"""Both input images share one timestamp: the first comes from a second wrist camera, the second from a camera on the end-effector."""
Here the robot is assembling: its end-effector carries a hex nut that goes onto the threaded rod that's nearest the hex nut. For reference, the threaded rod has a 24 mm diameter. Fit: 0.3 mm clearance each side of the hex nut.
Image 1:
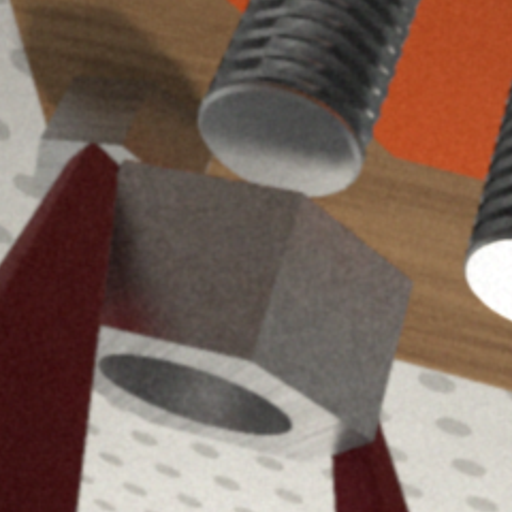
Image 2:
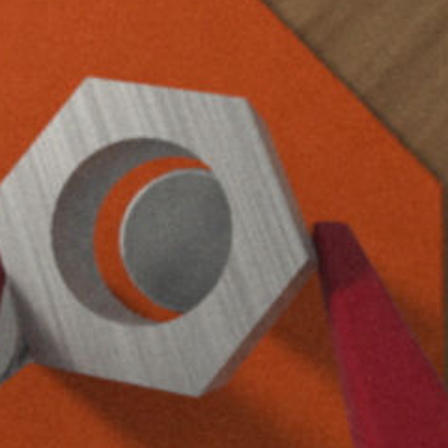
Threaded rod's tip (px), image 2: [189, 240]
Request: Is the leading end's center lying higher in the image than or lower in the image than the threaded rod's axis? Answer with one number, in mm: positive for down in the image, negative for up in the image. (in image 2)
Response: -1.0
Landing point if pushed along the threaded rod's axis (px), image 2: [180, 234]
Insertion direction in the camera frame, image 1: [0.33, -0.73, 0.59]
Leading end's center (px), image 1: [243, 244]
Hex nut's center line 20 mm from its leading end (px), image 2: [140, 230]
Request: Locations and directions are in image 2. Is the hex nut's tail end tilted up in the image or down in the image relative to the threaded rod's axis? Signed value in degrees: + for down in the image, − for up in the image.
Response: -6
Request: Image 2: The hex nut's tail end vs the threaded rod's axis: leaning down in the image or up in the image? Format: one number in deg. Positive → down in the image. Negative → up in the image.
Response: -6
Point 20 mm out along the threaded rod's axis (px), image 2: [180, 247]
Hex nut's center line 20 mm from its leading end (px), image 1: [195, 393]
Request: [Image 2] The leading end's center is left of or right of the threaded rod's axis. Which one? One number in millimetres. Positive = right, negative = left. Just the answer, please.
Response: -1.5
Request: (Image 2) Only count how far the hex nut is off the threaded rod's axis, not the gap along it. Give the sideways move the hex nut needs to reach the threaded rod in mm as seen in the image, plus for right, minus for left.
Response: +1.5 mm
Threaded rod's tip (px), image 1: [277, 146]
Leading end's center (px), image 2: [172, 238]
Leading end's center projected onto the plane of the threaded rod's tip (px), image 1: [279, 154]
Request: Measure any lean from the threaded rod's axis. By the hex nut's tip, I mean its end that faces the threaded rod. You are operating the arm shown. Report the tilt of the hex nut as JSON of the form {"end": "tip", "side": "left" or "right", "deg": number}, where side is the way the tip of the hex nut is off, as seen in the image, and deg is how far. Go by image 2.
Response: {"end": "tip", "side": "right", "deg": 8}
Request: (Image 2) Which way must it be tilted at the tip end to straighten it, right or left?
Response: left
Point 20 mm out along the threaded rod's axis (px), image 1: [227, 268]
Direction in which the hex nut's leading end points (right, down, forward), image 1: [0.30, -0.84, 0.46]
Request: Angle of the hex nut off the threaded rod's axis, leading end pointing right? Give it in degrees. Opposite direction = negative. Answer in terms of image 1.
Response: -4
